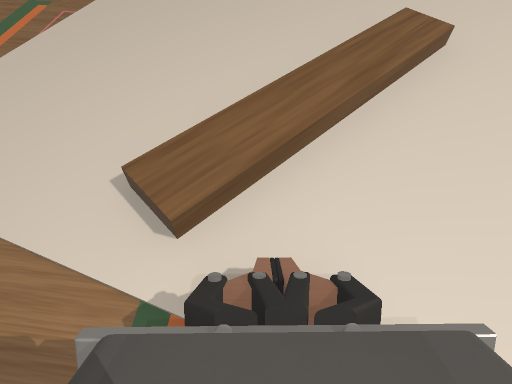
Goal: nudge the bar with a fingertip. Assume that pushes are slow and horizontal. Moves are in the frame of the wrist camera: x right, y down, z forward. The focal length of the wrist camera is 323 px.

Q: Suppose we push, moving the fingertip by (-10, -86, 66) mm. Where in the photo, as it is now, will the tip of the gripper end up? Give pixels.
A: (252, 115)

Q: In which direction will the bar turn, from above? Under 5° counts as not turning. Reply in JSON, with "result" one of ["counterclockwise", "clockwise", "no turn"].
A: {"result": "clockwise"}
